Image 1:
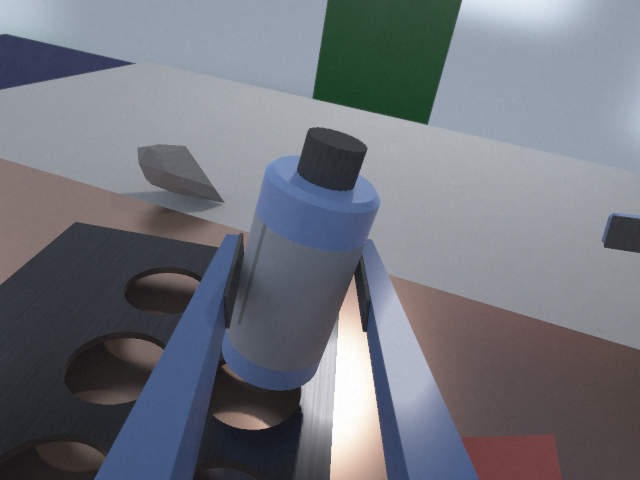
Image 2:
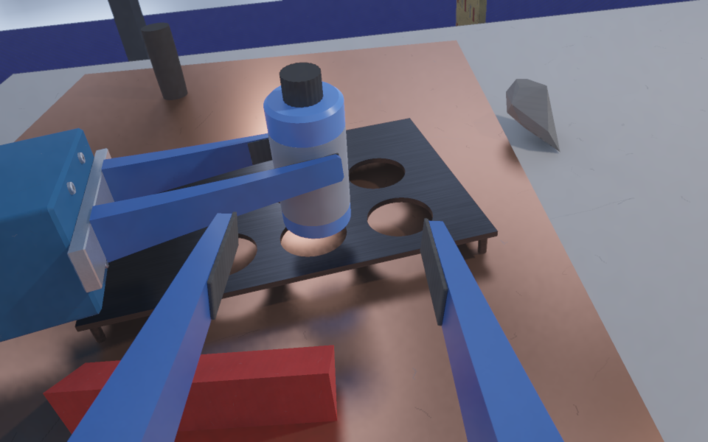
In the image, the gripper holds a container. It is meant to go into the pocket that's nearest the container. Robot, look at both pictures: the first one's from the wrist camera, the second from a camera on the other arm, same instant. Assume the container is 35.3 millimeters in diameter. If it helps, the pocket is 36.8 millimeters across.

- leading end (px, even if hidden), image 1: [269, 356]
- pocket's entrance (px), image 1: [252, 387]
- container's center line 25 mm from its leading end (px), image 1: [286, 301]
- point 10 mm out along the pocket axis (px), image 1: [254, 367]
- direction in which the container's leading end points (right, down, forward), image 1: [-0.28, 0.85, 0.45]
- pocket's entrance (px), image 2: [313, 234]
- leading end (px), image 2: [317, 217]
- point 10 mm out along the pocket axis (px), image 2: [310, 220]
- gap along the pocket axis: 14 mm
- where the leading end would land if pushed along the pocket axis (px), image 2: [320, 238]
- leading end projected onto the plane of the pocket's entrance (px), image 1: [265, 383]
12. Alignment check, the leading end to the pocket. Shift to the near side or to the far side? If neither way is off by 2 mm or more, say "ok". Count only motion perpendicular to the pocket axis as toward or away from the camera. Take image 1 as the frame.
near side
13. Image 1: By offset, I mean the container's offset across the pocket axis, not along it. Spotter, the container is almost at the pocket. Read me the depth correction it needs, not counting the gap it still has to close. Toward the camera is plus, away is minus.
+3 mm
